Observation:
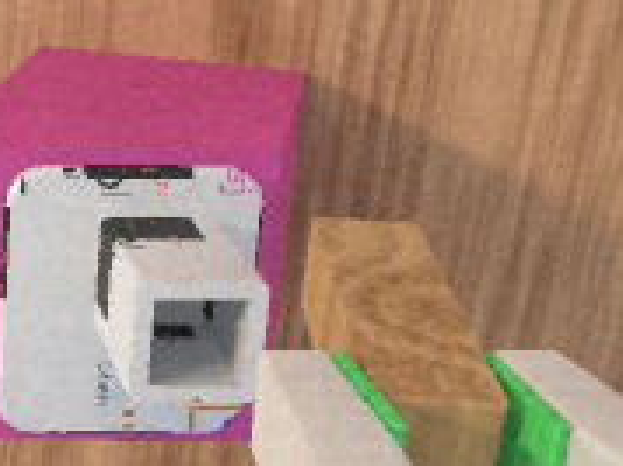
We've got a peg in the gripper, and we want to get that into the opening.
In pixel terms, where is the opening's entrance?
x=198, y=343
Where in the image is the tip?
x=357, y=262
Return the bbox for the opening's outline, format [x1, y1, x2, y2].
[147, 299, 250, 386]
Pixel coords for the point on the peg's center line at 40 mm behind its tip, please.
x=430, y=447
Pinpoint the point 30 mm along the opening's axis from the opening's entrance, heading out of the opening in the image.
x=266, y=456
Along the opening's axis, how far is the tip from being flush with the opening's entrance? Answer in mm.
12.1 mm
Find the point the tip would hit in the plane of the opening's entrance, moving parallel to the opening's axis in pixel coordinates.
x=323, y=227
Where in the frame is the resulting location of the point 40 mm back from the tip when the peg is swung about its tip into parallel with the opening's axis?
x=508, y=419
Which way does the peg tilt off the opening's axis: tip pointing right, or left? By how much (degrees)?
Right, 10°
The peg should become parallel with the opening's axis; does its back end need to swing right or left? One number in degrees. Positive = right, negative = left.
10
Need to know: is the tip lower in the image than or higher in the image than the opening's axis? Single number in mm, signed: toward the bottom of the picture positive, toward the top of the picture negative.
-17.0
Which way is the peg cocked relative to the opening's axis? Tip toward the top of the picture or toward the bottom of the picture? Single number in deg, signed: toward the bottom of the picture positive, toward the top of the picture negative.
-5
